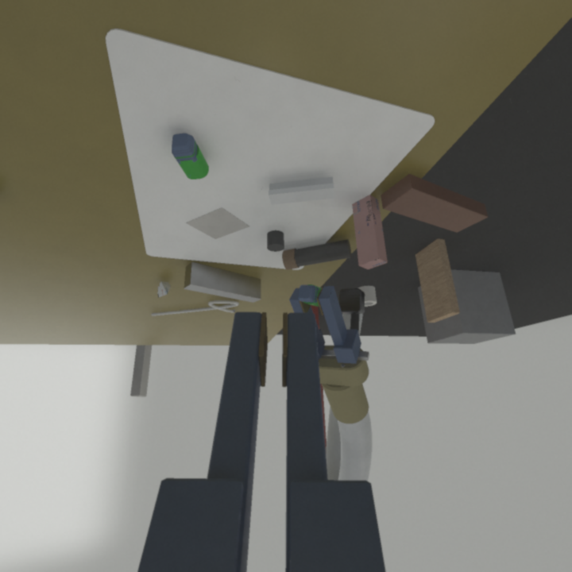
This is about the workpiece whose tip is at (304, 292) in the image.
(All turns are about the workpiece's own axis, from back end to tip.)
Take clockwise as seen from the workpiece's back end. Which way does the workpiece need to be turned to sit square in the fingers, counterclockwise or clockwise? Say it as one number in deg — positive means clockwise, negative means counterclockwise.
+6.1
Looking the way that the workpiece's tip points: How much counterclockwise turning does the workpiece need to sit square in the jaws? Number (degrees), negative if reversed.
-6.1
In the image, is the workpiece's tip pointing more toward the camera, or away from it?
Toward
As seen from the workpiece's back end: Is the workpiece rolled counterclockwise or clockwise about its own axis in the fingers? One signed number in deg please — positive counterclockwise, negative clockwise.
+6.1
